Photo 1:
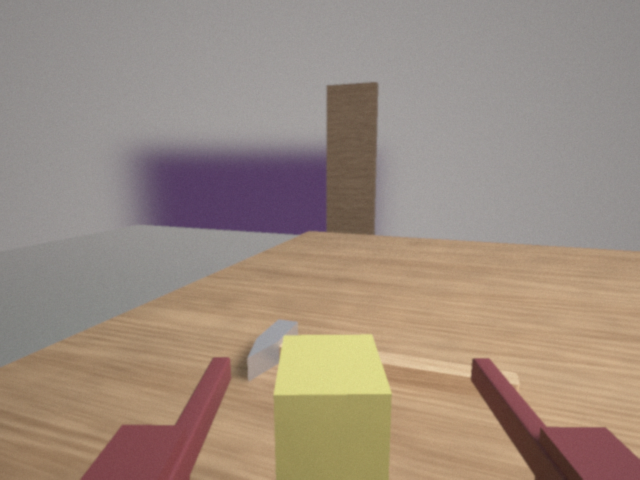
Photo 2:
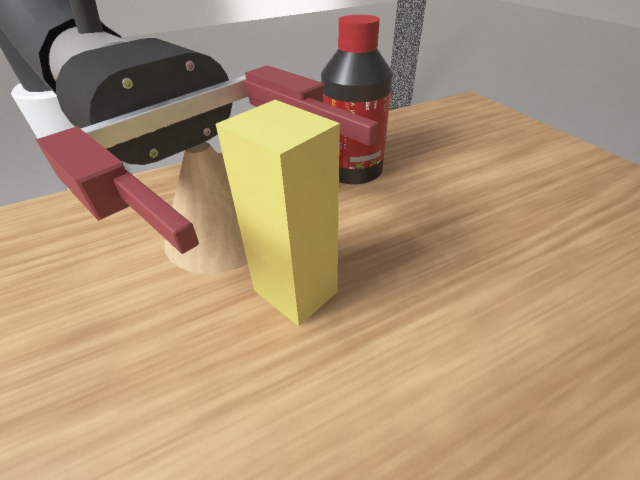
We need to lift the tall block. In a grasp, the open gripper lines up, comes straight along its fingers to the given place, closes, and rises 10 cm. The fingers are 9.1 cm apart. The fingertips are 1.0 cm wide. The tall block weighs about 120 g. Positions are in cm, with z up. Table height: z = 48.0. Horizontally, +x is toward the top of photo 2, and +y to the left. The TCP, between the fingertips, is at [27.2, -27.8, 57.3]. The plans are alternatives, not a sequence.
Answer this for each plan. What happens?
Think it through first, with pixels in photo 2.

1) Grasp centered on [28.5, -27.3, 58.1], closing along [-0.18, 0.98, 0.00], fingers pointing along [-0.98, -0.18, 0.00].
Open fingertips: [172, 157] and [394, 133]
Their height above the table: 10.1 cm
Way in: a finger hits the bottle at [337, 50].
Answer: A finger hits the bottle on the way in.

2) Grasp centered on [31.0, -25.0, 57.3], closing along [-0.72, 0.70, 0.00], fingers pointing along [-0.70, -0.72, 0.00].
Open fingertips: [152, 174] and [310, 106]
Their height above the table: 9.3 cm
Way in: clear.
Between the pads: nothing. They close 0.7 cm short of it.
Answer: The fingers miss it, and close on air.
